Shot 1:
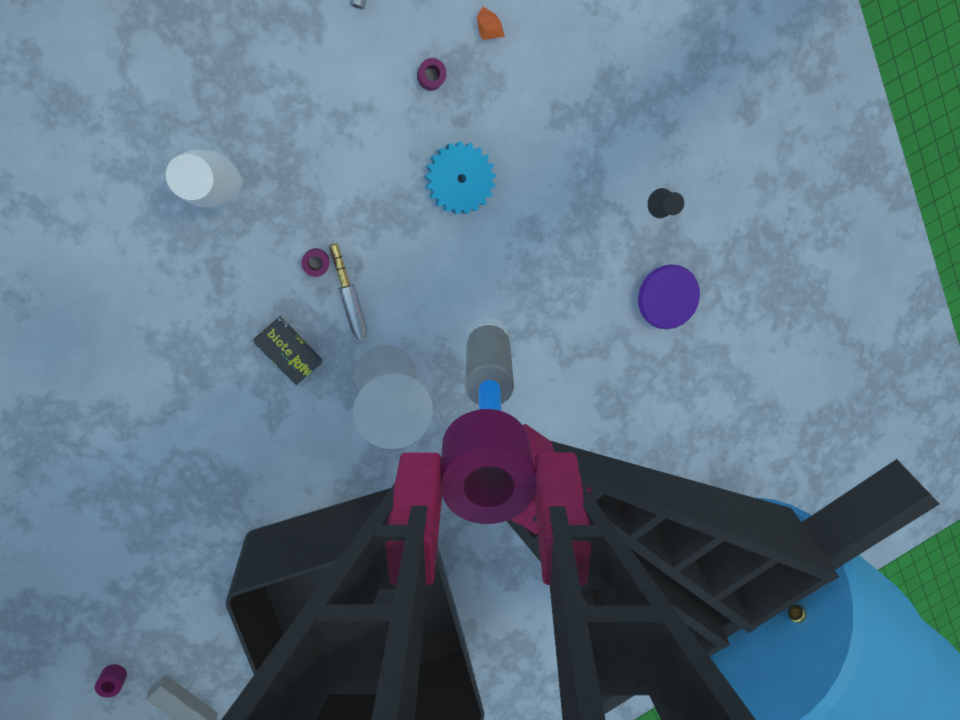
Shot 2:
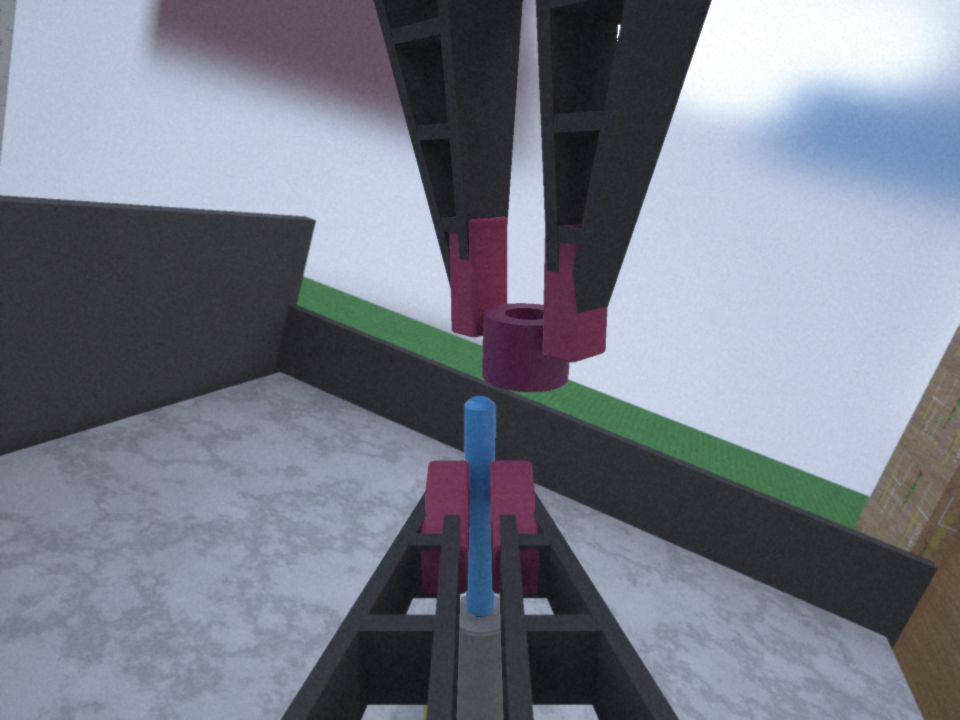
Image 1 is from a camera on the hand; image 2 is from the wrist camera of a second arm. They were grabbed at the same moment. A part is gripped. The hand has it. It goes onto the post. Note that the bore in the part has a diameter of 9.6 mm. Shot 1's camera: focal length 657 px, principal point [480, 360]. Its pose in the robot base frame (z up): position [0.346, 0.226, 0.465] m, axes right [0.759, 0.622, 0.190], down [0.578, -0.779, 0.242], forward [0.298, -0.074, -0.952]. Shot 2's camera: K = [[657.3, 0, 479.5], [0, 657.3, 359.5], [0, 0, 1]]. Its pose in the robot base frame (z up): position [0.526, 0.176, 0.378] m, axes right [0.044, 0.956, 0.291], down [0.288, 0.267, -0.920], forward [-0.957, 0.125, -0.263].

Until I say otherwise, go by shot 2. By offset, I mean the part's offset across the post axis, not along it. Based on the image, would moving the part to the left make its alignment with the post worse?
No
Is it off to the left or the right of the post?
right
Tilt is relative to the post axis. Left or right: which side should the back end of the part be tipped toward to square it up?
Left
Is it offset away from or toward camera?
Away
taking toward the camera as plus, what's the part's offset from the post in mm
-11.2 mm
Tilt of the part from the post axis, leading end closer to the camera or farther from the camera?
farther
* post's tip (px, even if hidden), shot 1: [492, 497]
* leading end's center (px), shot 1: [485, 445]
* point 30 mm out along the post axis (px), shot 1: [495, 607]
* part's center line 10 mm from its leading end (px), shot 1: [488, 475]
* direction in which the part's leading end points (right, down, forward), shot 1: [-0.04, -0.46, 0.89]
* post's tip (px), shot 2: [479, 399]
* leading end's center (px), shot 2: [524, 377]
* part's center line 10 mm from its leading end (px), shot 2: [527, 331]
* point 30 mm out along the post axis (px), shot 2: [479, 241]
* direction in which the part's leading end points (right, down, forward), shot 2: [-0.03, 0.95, 0.32]
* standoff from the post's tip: 0.8 mm
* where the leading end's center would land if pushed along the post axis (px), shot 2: [524, 381]
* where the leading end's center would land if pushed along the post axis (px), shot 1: [485, 443]
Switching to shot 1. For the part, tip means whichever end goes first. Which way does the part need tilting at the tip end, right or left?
Right
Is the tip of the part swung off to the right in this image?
No.
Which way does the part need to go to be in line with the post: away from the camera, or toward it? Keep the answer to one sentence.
It needs to go away from the camera.
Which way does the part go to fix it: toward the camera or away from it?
Away from the camera, 14.3 mm.
